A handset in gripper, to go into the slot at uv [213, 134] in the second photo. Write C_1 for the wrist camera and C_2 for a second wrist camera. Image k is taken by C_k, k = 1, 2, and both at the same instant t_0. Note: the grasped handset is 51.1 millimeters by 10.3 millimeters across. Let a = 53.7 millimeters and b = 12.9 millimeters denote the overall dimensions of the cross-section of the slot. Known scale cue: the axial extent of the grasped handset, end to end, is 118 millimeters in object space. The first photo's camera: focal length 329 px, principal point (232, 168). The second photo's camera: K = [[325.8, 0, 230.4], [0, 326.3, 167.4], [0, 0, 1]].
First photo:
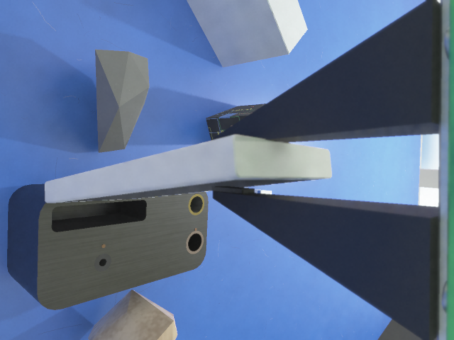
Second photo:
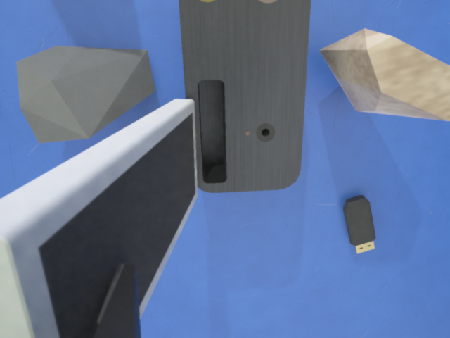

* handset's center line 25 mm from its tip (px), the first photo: (123, 187)
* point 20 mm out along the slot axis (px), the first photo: (123, 220)
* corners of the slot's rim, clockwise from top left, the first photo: (52, 206), (146, 199), (146, 220), (51, 233)
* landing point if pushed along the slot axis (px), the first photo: (93, 189)
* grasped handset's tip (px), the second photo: (186, 151)
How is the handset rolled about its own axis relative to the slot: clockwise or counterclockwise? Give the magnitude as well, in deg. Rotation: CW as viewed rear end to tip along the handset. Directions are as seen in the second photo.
1° clockwise
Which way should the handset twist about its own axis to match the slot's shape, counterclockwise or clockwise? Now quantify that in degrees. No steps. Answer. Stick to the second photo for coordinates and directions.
1° counterclockwise
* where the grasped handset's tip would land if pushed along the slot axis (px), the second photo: (186, 148)
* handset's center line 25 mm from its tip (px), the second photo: (172, 168)
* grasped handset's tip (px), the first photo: (97, 190)
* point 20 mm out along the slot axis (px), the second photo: (214, 146)
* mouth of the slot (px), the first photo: (104, 214)
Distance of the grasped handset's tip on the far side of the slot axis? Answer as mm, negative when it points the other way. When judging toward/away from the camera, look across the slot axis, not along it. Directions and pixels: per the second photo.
8.0
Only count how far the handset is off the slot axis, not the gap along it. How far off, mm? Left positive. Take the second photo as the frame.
13.1 mm
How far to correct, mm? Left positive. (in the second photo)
-13.1 mm
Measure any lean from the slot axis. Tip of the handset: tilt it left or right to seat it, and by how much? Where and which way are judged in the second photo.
Left by 10°
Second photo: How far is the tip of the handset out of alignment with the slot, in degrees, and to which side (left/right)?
10 degrees, right
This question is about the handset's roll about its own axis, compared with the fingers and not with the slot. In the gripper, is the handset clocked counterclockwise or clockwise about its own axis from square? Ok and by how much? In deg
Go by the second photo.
1° clockwise
